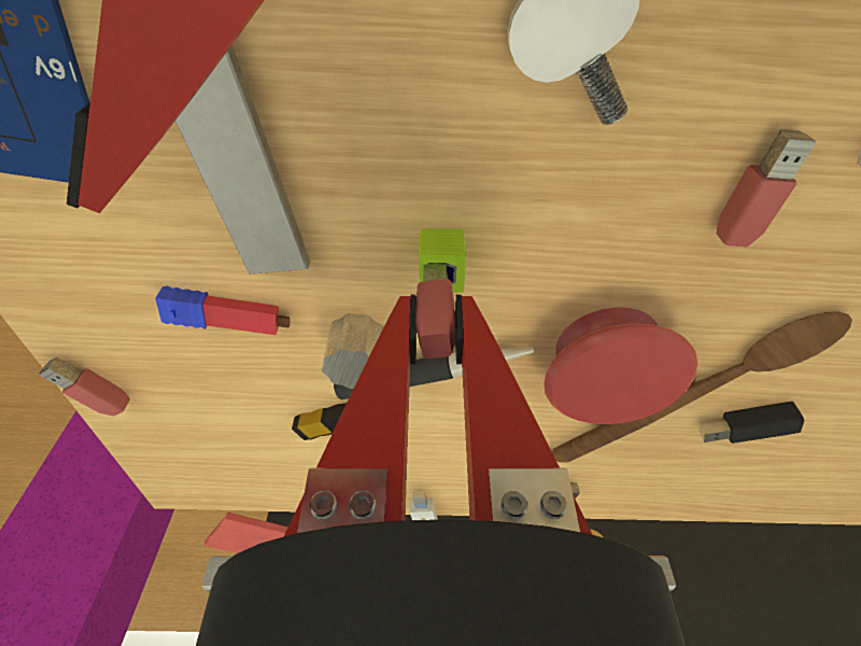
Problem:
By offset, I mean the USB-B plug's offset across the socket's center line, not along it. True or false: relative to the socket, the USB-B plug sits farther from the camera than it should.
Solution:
False
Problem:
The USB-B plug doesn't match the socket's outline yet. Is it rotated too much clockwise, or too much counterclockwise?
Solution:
It's rotated too much counterclockwise.
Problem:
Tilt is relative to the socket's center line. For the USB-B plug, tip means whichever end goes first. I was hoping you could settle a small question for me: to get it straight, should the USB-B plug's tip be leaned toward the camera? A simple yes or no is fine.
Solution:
Yes
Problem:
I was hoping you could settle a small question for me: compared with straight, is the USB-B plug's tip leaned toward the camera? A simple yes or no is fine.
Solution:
No
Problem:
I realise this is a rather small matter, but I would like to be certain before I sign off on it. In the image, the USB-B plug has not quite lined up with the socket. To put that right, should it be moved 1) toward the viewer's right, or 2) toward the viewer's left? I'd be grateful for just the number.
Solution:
1
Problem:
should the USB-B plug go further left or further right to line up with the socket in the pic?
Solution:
further right
